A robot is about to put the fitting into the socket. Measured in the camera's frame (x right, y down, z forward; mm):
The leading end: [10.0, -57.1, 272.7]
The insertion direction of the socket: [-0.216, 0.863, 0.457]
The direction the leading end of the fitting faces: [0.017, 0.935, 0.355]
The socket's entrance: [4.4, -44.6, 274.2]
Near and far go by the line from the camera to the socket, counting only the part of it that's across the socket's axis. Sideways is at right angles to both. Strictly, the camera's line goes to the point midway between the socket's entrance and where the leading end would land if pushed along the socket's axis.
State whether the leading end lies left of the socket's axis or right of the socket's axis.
Right

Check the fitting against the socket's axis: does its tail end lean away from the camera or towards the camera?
Away

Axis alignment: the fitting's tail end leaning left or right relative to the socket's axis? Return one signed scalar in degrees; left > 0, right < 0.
14.0

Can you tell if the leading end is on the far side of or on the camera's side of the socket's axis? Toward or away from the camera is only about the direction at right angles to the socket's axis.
Far side
